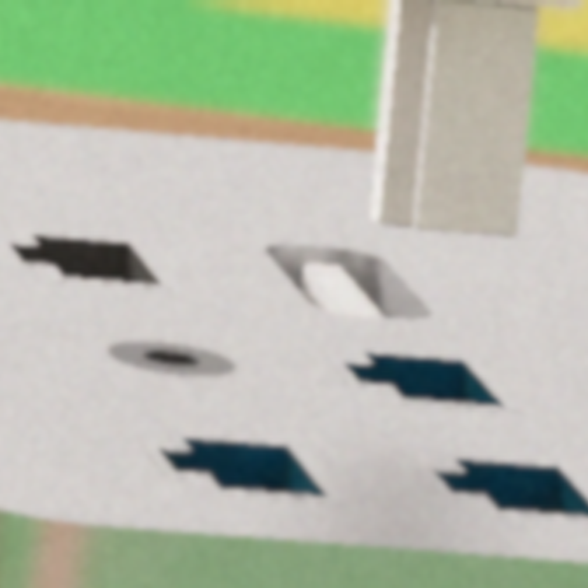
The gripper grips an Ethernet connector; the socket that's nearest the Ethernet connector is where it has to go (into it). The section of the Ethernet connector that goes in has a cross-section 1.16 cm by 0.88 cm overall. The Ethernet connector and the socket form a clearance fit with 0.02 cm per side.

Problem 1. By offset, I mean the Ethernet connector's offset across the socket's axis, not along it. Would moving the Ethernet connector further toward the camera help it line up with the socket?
Yes

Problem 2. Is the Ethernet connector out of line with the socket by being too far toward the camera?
No

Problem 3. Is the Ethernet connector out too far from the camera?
Yes

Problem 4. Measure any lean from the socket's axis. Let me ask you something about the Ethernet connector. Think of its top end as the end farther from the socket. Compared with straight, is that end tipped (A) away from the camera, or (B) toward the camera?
A

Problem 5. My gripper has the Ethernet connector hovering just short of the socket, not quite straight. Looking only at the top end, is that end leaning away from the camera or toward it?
Away from the camera.

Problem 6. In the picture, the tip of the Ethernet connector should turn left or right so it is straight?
left

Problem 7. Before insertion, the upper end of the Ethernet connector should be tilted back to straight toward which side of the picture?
Right

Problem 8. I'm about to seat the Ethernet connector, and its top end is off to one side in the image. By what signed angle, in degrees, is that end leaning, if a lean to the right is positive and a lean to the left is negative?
-3°
